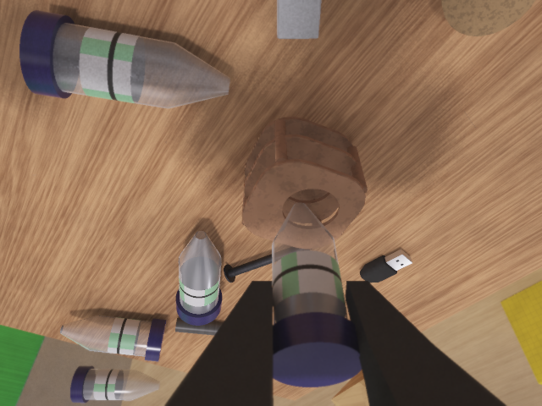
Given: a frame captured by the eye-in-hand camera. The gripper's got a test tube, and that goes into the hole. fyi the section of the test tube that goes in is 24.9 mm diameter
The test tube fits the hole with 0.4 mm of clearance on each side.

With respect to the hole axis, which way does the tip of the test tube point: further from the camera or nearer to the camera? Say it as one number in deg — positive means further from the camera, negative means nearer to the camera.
1
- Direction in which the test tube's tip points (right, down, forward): [-0.01, -0.68, 0.73]
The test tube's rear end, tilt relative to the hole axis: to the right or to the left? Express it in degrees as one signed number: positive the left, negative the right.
-1
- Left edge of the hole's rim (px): (282, 212)
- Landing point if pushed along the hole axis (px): (299, 201)
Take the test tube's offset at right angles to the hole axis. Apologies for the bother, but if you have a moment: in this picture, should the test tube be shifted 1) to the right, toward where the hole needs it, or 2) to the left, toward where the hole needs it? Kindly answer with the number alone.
1
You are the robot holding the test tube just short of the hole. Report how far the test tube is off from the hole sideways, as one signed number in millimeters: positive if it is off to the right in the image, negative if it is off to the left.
-5 mm
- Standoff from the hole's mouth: 4 mm
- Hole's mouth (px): (310, 209)
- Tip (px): (299, 207)
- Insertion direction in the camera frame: [-0.01, -0.70, 0.72]
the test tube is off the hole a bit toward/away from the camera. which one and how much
toward, 6 mm
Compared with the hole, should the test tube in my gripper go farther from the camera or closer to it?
It should go farther from the camera.
